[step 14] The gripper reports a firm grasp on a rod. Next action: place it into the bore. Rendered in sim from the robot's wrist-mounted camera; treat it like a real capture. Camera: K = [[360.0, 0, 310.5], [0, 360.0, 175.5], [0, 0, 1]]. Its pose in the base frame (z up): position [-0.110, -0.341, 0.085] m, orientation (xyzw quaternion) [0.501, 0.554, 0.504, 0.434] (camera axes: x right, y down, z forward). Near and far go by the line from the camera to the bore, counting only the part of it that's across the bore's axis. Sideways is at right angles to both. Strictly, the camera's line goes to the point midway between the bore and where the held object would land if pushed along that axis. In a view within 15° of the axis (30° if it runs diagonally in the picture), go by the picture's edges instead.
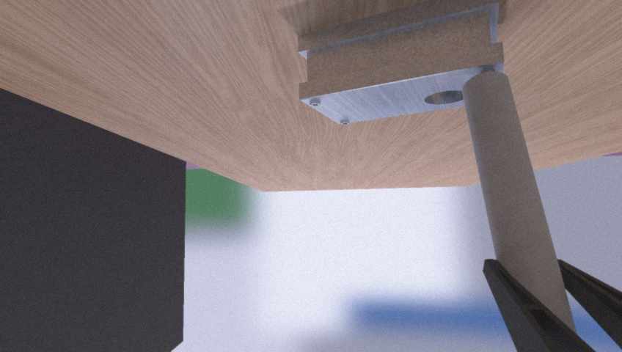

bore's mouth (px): (446, 97)
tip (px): (484, 83)
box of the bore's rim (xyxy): [424, 90, 468, 104]
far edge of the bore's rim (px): (447, 103)
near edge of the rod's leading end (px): (483, 72)
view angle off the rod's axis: 56°
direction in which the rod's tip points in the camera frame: [0.00, -0.92, 0.40]
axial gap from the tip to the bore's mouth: 4 mm
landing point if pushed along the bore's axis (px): (483, 72)
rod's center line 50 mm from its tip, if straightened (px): (495, 215)
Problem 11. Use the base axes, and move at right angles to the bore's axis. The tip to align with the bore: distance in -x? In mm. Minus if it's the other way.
-29
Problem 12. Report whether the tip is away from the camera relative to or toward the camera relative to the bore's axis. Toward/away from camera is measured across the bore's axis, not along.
toward
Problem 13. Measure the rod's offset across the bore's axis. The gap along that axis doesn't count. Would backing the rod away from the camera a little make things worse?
No
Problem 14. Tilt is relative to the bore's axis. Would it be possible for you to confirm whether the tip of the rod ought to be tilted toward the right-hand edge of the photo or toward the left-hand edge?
It ought to be tilted toward the right-hand edge.
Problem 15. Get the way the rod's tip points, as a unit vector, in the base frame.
[0.29, 0.06, -0.96]
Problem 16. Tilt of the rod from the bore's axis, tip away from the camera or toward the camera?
away
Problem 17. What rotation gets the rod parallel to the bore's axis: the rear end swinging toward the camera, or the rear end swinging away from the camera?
away
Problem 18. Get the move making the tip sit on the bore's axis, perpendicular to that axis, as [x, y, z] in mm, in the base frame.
[29.1, 0.1, 0.0]
